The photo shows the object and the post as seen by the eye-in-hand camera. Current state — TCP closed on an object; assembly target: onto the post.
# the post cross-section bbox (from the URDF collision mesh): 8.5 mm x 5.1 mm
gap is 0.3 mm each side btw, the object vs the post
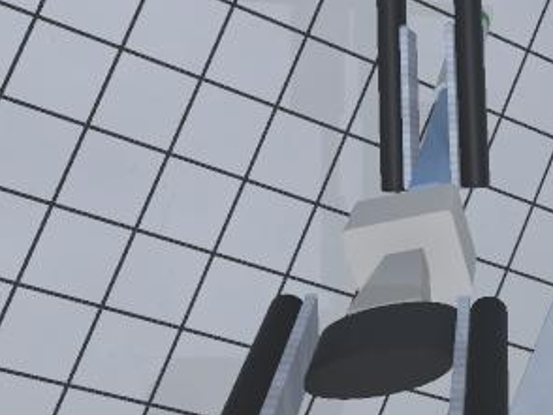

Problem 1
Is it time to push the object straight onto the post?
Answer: Yes. It's lined up and straight, so slide it straight on.

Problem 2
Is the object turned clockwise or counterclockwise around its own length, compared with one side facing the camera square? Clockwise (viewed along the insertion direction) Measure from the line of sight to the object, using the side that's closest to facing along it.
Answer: counterclockwise

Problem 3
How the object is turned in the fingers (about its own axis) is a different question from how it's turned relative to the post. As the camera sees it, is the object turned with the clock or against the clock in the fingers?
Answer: against

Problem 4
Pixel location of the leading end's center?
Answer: (415, 231)

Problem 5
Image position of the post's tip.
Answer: (426, 195)

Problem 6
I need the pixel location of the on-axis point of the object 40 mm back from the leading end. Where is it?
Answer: (381, 355)

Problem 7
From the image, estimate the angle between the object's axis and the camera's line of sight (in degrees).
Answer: 28 degrees

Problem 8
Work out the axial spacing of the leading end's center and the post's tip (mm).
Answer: 16.3 mm

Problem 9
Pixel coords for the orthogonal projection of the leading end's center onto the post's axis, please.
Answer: (416, 231)

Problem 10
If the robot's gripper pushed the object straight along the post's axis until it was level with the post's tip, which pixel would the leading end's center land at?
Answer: (425, 194)

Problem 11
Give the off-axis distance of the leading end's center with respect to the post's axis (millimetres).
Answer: 0.2 mm
